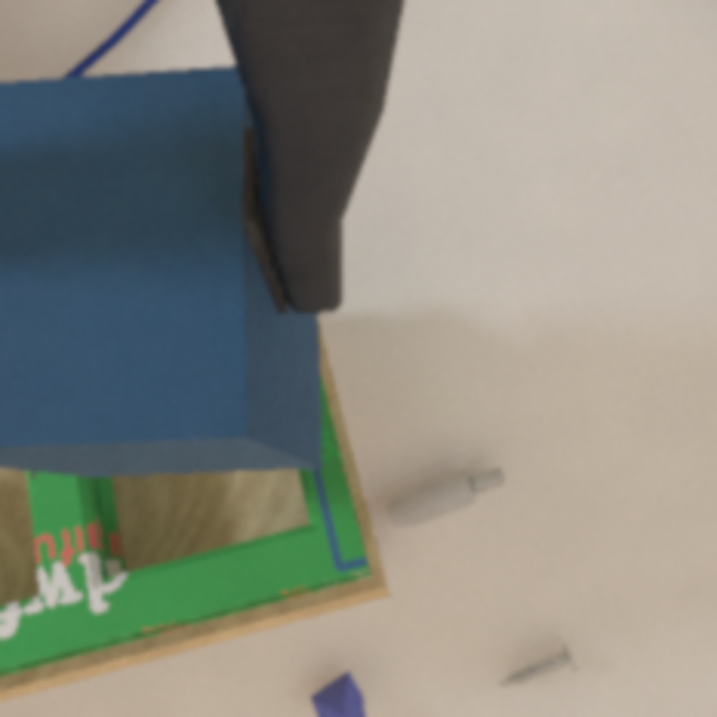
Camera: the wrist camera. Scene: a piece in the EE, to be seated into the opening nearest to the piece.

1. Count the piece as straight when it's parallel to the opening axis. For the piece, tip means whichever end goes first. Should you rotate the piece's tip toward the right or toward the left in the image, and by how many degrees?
Toward the left, 2°
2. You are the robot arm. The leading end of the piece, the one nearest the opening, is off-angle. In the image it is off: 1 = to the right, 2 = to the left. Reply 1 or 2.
1
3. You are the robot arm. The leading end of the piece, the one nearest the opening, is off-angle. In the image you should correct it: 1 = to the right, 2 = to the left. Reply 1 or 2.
2
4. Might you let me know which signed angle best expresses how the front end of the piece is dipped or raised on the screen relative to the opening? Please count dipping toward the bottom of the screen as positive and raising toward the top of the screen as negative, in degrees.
-7°
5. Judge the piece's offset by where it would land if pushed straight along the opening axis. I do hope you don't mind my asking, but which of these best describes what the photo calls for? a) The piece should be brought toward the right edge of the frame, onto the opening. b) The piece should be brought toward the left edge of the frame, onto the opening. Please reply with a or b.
b
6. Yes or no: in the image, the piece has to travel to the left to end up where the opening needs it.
Yes
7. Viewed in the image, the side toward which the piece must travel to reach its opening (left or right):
Left
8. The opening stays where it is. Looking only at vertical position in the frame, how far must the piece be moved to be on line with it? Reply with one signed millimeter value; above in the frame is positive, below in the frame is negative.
-13 mm
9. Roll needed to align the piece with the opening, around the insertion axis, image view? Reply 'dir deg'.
ccw 13
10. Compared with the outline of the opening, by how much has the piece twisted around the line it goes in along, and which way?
Clockwise, 13°.
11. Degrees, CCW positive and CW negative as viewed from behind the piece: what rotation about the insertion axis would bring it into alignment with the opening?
13°
